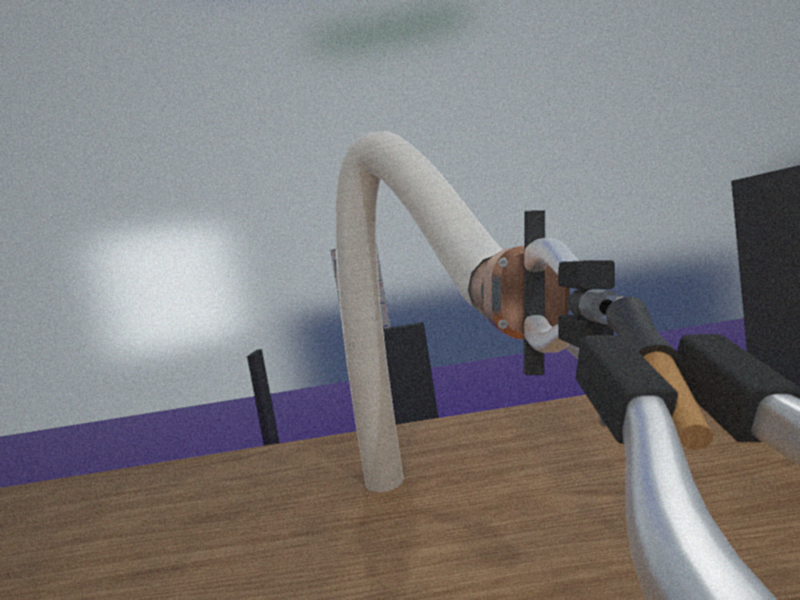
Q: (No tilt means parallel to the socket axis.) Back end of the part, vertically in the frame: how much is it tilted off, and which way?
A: 18°, down
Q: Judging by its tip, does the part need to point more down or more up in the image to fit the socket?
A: down
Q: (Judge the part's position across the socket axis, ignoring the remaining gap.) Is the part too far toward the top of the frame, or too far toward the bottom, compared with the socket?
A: Too far toward the top
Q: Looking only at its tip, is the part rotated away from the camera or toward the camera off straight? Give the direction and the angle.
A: Away from the camera, 11°
